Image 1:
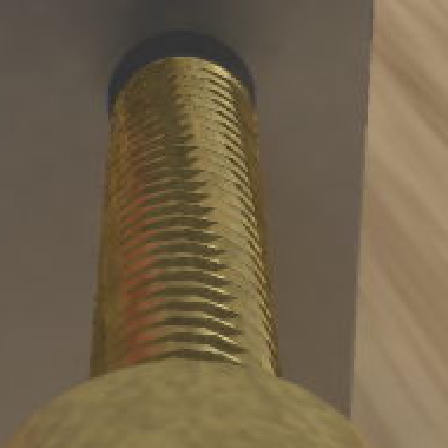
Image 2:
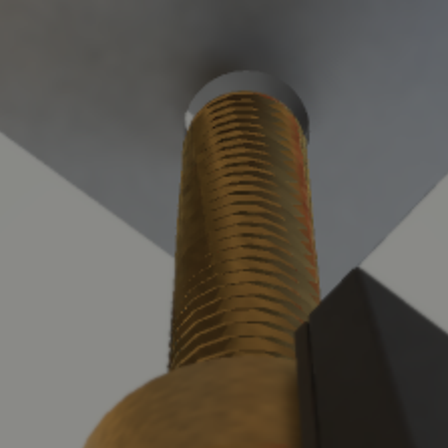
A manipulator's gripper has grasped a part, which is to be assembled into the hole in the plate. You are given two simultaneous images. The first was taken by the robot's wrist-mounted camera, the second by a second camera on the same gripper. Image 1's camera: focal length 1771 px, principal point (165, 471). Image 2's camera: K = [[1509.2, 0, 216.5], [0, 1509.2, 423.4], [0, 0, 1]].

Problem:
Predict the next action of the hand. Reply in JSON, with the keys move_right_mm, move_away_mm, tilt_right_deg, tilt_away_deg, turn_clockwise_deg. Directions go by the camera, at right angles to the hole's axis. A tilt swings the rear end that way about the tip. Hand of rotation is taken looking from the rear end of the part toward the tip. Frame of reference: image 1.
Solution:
{"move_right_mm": -0.1, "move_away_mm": -0.2, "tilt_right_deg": 0, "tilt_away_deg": 1, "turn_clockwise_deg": 0}
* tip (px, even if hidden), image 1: (182, 123)
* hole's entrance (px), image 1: (181, 102)
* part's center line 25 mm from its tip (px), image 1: (183, 222)
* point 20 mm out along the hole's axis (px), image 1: (183, 178)
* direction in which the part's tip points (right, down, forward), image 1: [0.01, -0.55, 0.84]
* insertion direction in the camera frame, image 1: [0.00, -0.56, 0.83]
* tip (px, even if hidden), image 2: (244, 146)
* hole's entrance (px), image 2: (246, 131)
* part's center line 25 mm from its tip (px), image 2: (245, 232)
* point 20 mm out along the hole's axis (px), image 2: (245, 194)
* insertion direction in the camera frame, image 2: [0.02, -0.54, 0.84]
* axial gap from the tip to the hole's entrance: 5 mm
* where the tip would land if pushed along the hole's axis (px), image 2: (244, 131)
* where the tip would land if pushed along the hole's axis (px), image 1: (182, 104)
